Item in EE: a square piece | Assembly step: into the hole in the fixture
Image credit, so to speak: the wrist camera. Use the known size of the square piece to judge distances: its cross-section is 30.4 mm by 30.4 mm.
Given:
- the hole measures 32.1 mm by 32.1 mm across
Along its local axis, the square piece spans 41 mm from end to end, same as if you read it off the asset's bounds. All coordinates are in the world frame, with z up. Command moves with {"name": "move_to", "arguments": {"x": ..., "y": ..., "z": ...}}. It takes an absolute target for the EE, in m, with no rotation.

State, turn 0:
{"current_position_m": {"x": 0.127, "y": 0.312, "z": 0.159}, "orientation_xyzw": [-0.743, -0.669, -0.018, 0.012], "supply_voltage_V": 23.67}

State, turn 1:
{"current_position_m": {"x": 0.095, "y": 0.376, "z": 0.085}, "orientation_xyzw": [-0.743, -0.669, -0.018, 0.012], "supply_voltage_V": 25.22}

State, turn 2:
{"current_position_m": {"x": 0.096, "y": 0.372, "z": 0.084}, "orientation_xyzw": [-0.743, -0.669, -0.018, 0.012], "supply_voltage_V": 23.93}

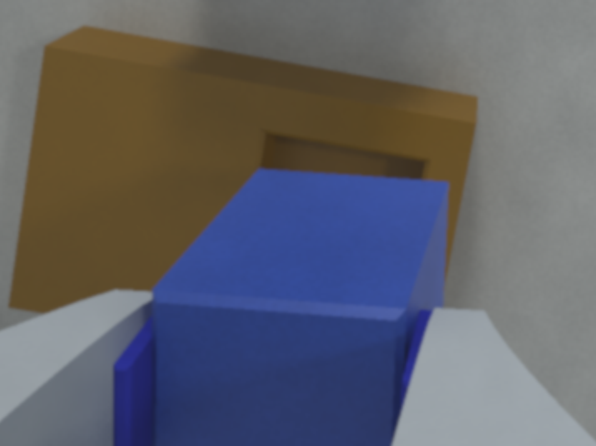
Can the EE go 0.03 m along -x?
{"name": "move_to", "arguments": {"x": 0.066, "y": 0.372, "z": 0.084}}
